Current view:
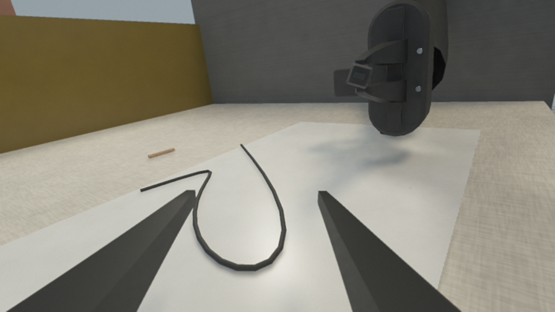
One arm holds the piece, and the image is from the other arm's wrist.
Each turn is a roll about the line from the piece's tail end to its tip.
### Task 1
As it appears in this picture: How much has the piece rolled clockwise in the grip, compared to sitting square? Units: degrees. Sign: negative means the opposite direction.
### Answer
20.8
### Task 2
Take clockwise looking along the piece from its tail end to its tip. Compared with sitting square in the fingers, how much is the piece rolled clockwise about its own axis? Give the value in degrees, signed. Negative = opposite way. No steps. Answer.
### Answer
-20.8
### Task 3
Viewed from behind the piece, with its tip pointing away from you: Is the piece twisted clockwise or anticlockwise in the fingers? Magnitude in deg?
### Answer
20.8 degrees anticlockwise
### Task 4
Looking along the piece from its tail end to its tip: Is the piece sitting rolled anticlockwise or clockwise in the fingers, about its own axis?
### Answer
anticlockwise
